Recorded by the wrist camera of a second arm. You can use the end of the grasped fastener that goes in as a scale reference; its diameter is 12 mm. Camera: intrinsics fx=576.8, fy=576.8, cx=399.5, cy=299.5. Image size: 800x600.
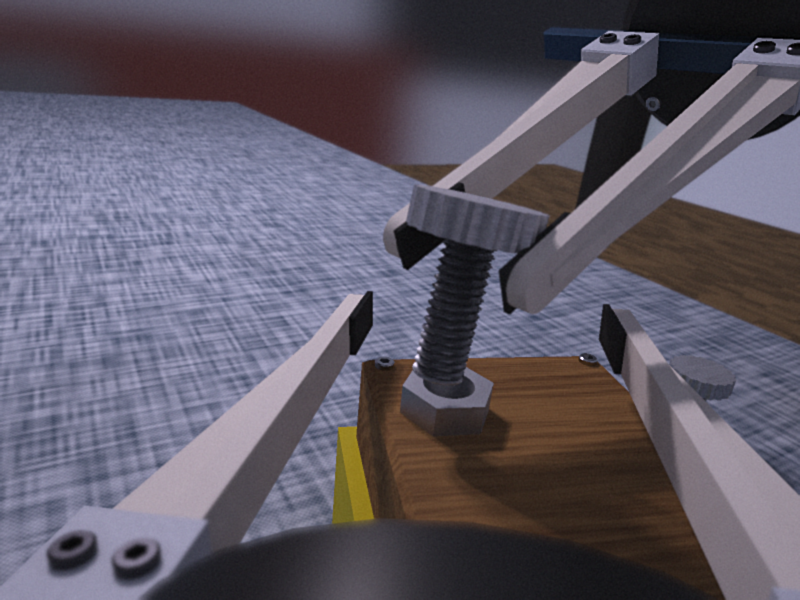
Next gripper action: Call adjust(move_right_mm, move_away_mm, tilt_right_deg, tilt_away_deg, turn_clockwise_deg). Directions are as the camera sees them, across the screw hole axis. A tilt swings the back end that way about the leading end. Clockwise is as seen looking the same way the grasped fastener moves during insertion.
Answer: adjust(3.1, 10.1, -6, -9, 0)

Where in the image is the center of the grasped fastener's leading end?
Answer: (437, 375)

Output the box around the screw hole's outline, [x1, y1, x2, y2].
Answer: [423, 370, 475, 398]

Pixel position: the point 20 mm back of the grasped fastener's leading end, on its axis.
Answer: (458, 290)

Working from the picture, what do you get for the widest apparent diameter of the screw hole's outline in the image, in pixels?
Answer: 53

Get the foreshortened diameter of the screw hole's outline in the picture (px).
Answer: 27

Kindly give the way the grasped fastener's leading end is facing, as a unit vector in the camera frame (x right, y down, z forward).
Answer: [-0.21, 0.95, 0.24]

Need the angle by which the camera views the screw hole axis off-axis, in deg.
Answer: 60

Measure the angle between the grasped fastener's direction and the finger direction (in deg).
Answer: 55

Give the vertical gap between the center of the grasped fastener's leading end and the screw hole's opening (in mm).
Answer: 7.9

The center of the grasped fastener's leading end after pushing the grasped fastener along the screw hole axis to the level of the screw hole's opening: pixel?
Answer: (433, 404)

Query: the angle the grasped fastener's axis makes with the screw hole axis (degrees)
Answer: 11
